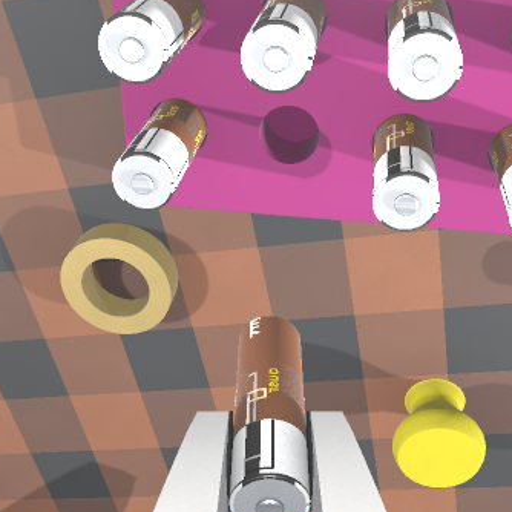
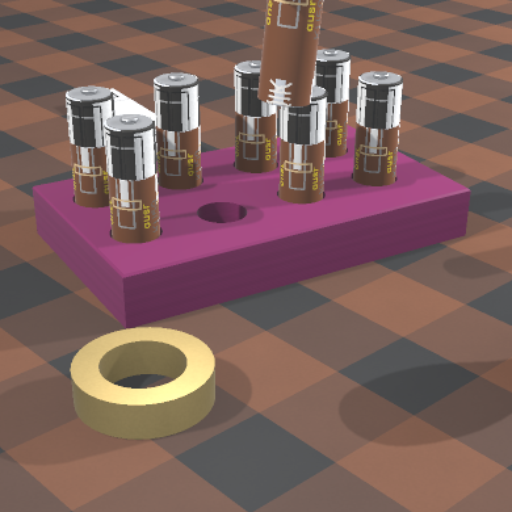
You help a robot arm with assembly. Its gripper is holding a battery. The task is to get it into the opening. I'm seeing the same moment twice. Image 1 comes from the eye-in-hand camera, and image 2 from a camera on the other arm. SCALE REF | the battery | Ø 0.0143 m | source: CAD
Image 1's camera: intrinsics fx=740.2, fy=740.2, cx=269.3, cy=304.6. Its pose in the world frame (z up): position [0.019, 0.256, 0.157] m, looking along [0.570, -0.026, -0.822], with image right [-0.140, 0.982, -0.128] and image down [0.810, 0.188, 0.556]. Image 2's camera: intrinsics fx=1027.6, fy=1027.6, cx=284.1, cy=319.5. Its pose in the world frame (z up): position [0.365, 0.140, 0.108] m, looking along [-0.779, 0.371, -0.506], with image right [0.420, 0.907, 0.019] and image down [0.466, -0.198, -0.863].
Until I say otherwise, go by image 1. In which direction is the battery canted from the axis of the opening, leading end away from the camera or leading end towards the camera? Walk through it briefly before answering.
If it were straight, the battery would be seen about 37° from end-on
It's seen about 35° from end-on
Its back end leans 37 - 35 = 2° towards the camera, so its leading end points away from the camera
=> Away
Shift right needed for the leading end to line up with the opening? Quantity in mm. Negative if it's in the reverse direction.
-7.5
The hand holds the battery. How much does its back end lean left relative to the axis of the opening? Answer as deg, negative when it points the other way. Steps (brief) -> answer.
Leading end at x=269, y=340
50 mm back along its center line: x=269, y=506
If it were straight, that would be at x=233, y=508
The difference has a component of 34.2 px right
At about 5.66 px/mm, that's 34.2 / 5.66 = 6.0 mm
Its back end leans asin(6.0 / 50) = 7° that way, so its leading end points left
=> -7
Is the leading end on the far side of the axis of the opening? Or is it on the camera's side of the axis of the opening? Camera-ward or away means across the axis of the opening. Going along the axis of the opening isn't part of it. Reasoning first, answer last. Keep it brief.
Image 1: leading end at x=269, y=340, opening at x=288, y=135
Image 2: leading end at x=284, y=100, opening at x=222, y=212
Let g be the gap along the axis, d the offset away from image 1's camera, and s the offset to the right in image 1
s ≈ 7.5 mm
In image 1 it looks 45.9 mm out along the axis: 0.37 g + 0.93 d - 0.05 s = 45.9
In image 2 it looks 29.4 mm out along the axis: 0.91 g - 0.39 d + 0.13 s = 29.4
Solving: g = 44.9 mm, d = 31.9 mm
=> Far side
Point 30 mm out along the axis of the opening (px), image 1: x=274, y=184
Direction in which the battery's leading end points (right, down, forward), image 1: [0.00, -0.54, 0.84]
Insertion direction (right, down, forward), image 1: [0.13, -0.56, 0.82]
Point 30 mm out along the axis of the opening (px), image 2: x=220, y=119
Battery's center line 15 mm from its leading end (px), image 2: x=290, y=43
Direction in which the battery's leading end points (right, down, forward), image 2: [-0.11, 0.90, 0.42]
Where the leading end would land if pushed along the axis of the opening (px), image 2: x=281, y=252
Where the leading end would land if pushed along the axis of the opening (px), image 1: x=290, y=246
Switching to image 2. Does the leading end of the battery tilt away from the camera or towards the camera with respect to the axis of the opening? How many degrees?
5° towards
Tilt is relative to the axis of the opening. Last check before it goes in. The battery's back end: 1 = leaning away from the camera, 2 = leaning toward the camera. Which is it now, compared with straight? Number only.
1
